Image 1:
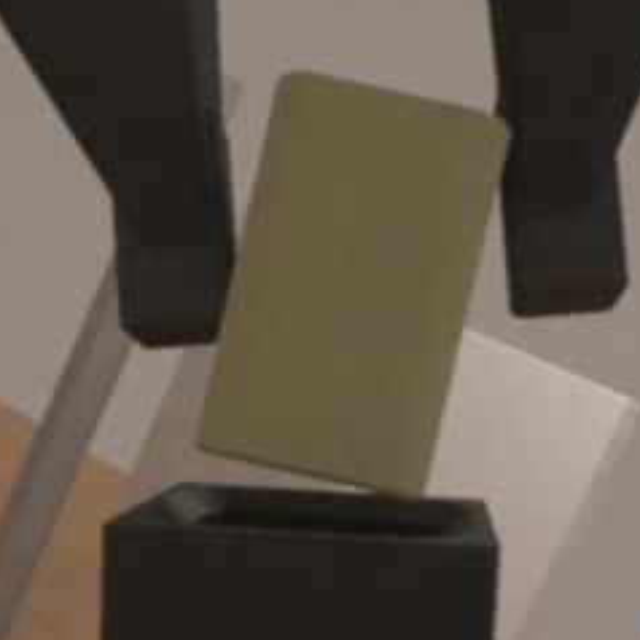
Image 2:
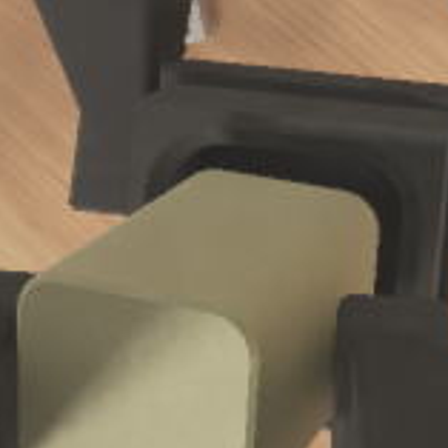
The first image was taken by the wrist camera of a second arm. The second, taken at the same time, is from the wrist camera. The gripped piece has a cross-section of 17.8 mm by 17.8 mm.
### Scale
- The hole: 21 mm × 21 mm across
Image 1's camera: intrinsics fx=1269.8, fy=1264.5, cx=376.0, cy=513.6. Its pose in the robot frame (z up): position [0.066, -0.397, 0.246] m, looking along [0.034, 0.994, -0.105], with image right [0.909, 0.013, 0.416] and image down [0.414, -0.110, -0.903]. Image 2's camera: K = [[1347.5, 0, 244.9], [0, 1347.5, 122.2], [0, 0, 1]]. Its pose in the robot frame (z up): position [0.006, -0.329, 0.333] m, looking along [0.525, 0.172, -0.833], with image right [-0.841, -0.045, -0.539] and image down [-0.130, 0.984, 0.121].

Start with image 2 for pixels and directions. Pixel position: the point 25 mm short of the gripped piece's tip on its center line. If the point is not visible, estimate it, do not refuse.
(152, 392)

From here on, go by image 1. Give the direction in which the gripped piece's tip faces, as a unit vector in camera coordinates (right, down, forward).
[-0.23, 0.97, 0.04]

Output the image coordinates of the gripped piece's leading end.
(314, 476)

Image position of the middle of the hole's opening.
(318, 509)

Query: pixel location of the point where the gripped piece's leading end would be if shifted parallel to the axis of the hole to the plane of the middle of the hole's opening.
(312, 509)

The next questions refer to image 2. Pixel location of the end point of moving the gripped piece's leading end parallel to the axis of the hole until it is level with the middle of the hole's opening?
(280, 269)

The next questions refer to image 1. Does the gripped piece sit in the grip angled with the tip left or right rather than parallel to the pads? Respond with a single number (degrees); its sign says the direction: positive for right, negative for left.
-18

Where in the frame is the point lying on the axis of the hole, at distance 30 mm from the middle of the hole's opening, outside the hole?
(337, 125)

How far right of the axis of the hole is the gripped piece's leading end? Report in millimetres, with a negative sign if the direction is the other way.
-0.5

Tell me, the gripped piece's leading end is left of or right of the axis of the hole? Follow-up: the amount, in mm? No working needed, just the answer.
left, 0.5 mm

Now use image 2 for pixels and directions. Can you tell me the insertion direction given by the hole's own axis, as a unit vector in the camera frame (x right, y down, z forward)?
[0.19, -0.14, 0.97]

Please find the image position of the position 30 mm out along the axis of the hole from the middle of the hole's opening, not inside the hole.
(198, 381)

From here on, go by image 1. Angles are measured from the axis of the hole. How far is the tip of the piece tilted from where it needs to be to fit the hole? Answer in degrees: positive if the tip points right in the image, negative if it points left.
-10°

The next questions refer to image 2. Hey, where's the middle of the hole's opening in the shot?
(275, 271)

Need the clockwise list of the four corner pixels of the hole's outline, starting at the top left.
(168, 141), (405, 168), (382, 401), (152, 368)

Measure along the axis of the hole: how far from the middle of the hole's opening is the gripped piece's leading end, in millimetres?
2.7 mm

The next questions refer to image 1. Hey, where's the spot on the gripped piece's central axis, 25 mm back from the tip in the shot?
(385, 169)

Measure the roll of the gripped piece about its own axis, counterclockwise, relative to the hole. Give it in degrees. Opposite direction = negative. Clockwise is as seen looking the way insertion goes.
0

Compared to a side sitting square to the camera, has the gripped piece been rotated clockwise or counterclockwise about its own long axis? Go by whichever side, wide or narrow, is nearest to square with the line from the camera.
clockwise

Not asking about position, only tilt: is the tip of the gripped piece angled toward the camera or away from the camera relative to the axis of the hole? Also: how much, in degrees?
toward, 5 deg

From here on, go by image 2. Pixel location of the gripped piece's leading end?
(275, 276)

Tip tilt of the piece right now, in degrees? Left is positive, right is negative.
-10°

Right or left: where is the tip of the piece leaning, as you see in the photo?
right
